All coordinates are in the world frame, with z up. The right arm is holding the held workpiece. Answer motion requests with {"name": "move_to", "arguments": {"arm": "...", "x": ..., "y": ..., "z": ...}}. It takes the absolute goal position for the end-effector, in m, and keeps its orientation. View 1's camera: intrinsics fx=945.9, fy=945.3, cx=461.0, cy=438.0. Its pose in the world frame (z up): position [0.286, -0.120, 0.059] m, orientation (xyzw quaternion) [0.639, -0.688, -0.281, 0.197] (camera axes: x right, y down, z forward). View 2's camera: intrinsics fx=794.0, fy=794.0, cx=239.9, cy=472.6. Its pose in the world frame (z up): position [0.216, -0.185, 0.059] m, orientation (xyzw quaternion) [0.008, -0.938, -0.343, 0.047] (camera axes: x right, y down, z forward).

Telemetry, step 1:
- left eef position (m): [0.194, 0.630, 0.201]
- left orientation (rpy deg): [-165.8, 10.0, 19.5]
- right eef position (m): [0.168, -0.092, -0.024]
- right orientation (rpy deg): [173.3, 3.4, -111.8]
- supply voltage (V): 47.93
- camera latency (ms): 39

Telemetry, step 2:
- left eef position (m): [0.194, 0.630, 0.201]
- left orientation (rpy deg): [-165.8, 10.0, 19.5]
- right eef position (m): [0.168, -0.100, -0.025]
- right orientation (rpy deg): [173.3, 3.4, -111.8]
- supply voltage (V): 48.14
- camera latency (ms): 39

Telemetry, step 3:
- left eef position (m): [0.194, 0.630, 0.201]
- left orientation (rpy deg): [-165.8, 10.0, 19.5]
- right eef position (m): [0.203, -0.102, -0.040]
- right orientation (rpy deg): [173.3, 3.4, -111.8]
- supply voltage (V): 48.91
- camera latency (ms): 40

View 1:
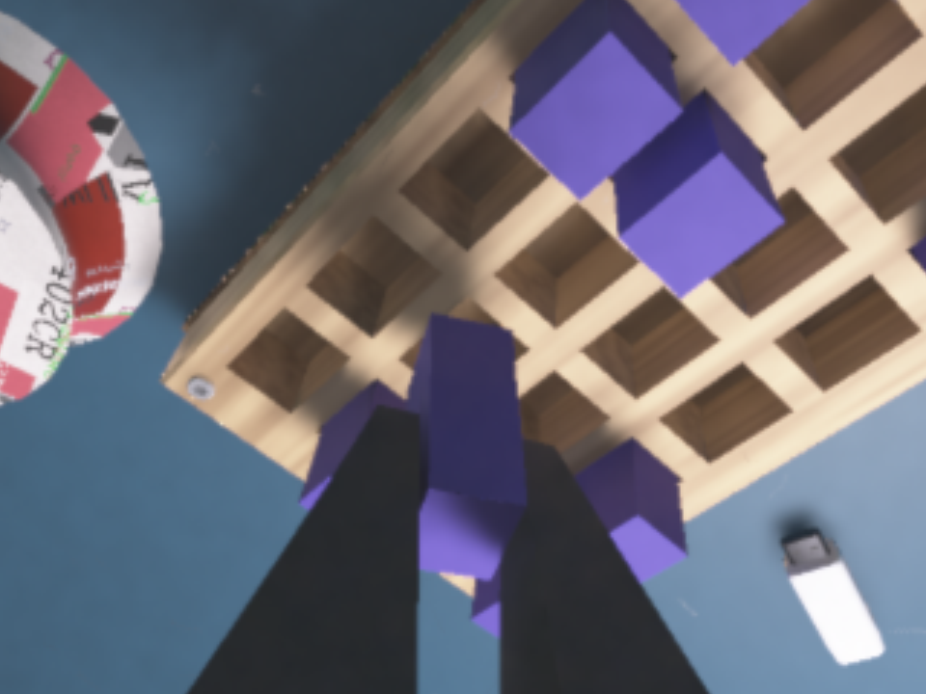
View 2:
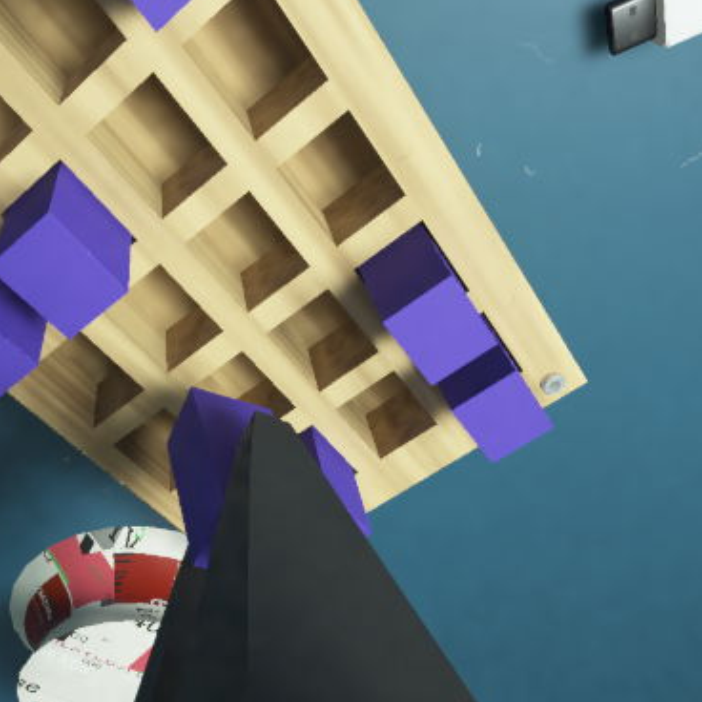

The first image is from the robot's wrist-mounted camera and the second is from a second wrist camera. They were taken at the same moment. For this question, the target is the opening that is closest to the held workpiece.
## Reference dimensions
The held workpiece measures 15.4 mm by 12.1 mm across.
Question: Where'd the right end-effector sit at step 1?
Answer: [0.168, -0.092, -0.024]

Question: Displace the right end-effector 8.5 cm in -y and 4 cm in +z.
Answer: {"name": "move_to", "arguments": {"arm": "right", "x": 0.203, "y": -0.187, "z": 0.000}}

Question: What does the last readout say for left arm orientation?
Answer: [-165.8, 10.0, 19.5]

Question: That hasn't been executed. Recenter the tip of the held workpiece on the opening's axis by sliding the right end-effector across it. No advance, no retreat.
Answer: {"name": "move_to", "arguments": {"arm": "right", "x": 0.198, "y": -0.101, "z": -0.040}}
